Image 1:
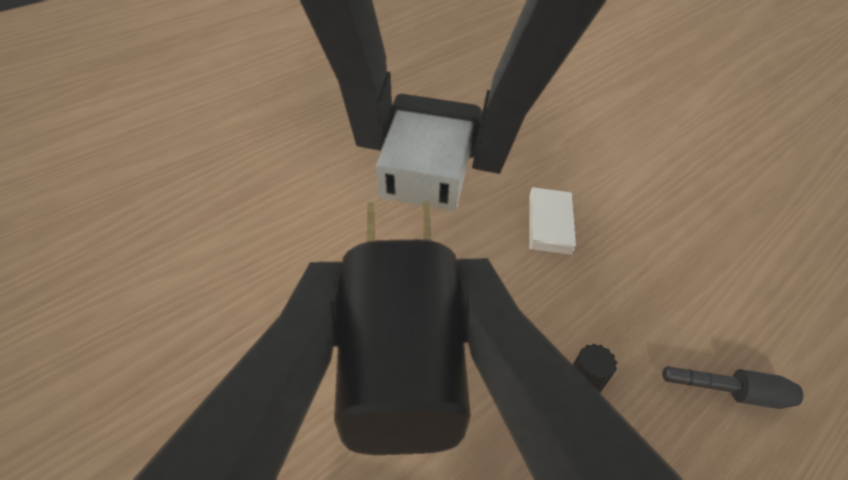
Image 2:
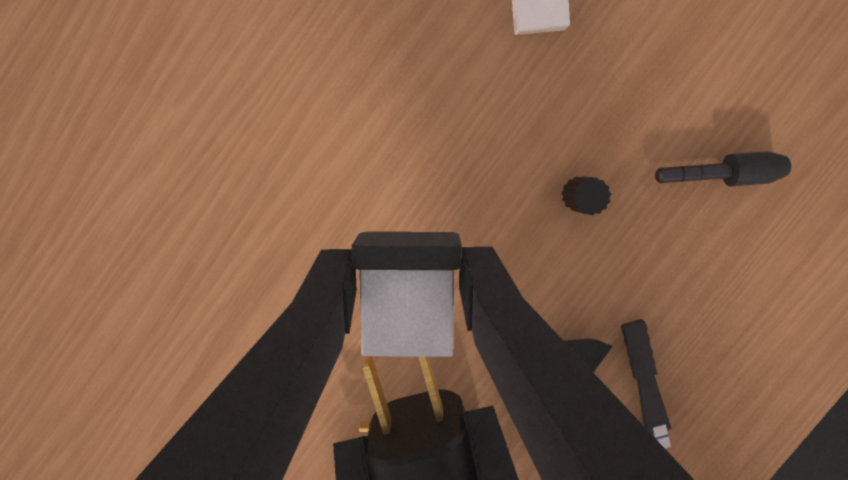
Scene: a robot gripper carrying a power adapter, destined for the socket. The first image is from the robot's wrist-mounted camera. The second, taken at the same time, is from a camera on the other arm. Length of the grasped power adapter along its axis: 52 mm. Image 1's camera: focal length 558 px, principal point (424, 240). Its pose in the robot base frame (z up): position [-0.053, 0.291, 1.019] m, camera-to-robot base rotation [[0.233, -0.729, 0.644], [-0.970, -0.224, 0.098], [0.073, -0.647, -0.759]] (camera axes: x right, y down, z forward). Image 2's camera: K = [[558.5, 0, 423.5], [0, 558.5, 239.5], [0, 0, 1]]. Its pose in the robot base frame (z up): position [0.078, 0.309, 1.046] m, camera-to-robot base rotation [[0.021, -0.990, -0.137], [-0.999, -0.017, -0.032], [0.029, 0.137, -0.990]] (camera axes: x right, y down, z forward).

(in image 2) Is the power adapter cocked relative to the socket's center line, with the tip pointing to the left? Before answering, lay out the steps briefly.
Tip at (393, 352)
30 mm back along its center line: (427, 465)
If it were straight, that would be at (395, 469)
The difference has a component of 32.1 px to the right
At about 4.18 px/mm, that's 32.1 / 4.18 = 7.7 mm
Its rear end leans asin(7.7 / 30) = 15° that way, so its tip points to the left
Answer: Yes

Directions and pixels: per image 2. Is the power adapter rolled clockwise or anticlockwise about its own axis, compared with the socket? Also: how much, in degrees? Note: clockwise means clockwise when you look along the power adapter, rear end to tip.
Clockwise, 1°

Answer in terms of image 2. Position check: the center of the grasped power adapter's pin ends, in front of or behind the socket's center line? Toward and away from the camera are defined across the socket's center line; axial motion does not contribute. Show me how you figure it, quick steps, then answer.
Image 2: tip at (393, 352), socket at (408, 345)
Image 1: tip at (398, 209), socket at (417, 188)
Let g be the gap along the axis, d the offset away from image 2's camera, and s the offset to the right in image 2
s ≈ -3.3 mm
In image 2 it looks 1.6 mm out along the axis: 0.92 g - 0.4 d - 0.01 s = 1.6
In image 1 it looks 5.9 mm out along the axis: 0.76 g + 0.64 d - 0.09 s = 5.9
Solving: g = 3.6 mm, d = 4.4 mm
Answer: Behind

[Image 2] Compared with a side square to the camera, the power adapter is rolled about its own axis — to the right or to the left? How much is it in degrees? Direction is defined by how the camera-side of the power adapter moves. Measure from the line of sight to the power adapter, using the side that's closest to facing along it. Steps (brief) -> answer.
Across its tip, its midline runs from (363, 360) to (423, 345)
Square to the camera, that would run from (363, 362) to (423, 343)
So it's rolled about 10° to the left
Answer: Left, 10°
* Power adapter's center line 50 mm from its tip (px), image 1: (402, 423)
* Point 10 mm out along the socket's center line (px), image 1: (406, 222)
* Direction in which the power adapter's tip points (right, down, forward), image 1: [-0.04, -0.81, 0.58]
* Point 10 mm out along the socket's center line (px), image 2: (408, 387)
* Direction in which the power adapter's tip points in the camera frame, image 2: [-0.26, -0.94, -0.22]
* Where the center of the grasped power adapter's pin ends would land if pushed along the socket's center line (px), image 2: (393, 337)
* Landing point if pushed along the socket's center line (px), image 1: (402, 198)

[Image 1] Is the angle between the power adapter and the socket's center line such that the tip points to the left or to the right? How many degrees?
Left, 15°
